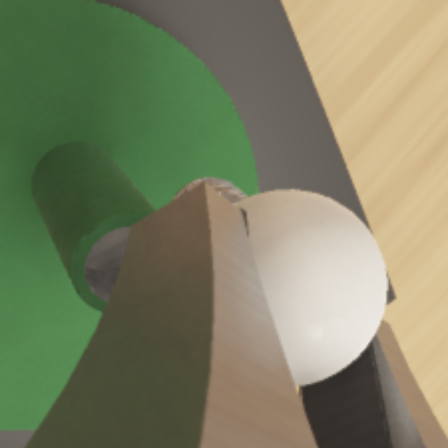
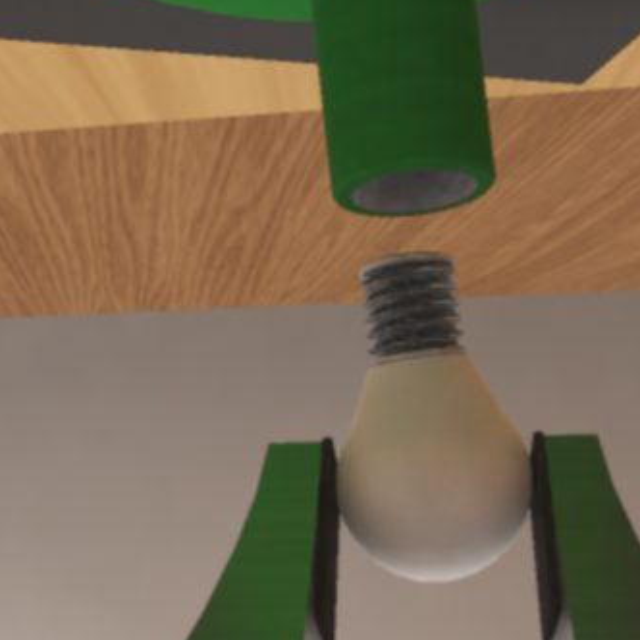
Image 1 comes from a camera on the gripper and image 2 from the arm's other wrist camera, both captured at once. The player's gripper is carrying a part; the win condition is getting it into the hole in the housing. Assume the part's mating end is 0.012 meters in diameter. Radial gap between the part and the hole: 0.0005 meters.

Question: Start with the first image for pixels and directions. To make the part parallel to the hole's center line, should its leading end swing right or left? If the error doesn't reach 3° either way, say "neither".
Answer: neither
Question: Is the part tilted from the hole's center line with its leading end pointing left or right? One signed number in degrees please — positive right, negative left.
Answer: 0
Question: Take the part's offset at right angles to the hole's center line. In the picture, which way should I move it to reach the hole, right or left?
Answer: left
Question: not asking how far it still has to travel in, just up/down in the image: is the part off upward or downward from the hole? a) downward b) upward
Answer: b
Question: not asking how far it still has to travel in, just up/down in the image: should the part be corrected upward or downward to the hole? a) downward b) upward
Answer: a
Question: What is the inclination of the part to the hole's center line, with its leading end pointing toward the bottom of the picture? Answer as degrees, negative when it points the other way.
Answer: 1
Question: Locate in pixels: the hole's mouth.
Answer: (127, 266)
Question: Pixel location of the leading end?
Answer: (204, 214)
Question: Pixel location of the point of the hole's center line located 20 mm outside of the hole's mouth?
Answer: (170, 331)
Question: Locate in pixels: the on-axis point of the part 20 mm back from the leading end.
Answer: (263, 268)
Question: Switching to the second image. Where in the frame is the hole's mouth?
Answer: (414, 192)
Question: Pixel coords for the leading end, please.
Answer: (406, 263)
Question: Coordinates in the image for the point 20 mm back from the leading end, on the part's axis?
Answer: (427, 430)
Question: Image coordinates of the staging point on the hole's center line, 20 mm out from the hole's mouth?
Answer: (436, 384)
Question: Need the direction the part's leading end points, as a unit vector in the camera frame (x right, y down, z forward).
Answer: [-0.13, -0.99, 0.02]
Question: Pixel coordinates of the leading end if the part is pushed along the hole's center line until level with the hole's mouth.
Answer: (402, 230)
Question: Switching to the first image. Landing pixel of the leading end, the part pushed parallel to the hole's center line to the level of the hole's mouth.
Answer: (194, 204)
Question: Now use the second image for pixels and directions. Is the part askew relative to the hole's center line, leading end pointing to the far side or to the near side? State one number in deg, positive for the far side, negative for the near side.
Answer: -1
